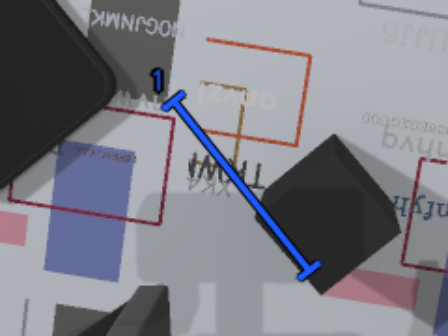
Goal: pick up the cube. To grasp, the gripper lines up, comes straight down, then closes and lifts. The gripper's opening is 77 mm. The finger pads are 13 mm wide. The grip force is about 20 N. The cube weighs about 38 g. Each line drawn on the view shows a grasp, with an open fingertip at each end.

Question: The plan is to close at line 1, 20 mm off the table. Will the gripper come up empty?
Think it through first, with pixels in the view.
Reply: Open fingertips: (173, 101) and (309, 270)
Way in: a finger hits the cube at (333, 285).
Answer: Yes.
